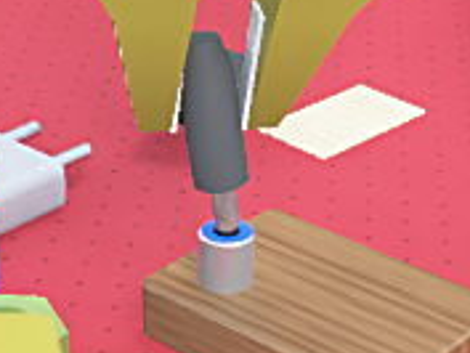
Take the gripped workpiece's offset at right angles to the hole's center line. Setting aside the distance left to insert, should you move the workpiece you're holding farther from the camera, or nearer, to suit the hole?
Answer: Farther
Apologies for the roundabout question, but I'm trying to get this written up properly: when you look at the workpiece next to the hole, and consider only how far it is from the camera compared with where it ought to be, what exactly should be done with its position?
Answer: Move it farther from the camera
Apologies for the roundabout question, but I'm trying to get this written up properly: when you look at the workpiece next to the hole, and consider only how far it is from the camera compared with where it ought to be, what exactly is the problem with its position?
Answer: It's too close to the camera
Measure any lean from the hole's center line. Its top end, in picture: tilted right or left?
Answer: left
